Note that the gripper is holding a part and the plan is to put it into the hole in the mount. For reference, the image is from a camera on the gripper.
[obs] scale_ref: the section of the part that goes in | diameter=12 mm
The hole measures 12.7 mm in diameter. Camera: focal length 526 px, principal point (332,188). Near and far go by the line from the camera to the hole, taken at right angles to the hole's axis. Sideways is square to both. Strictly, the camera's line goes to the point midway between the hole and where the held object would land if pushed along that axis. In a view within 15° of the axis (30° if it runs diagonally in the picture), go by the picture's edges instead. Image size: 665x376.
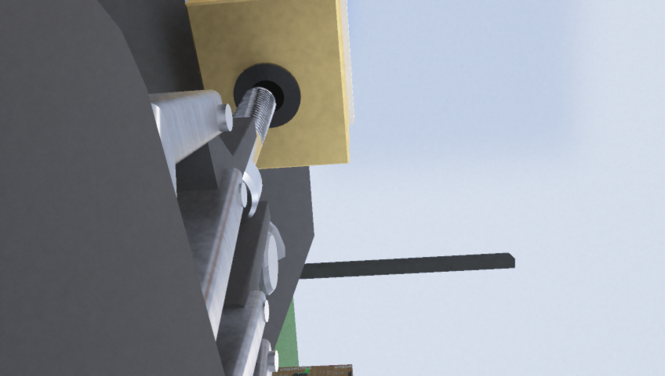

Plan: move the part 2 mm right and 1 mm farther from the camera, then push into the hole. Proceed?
Yes. It's already straight, so go ahead.

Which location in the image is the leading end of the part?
(259,102)

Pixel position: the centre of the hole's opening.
(266,96)

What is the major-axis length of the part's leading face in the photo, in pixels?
34 px

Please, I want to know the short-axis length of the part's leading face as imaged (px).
31 px

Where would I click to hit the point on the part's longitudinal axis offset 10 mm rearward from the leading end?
(254,112)

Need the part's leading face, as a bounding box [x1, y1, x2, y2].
[242, 86, 275, 118]

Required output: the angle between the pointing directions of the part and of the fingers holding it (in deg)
3°

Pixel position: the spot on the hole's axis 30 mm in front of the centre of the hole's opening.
(255,129)

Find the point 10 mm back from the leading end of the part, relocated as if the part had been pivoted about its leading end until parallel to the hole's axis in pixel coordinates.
(254,113)

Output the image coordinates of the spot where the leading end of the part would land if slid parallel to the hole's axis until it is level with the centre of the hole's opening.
(263,92)
